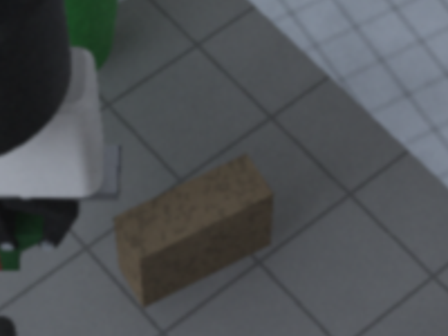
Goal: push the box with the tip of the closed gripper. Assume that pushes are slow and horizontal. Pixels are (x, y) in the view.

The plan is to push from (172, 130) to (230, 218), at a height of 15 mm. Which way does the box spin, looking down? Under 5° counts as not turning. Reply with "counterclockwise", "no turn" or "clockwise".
clockwise
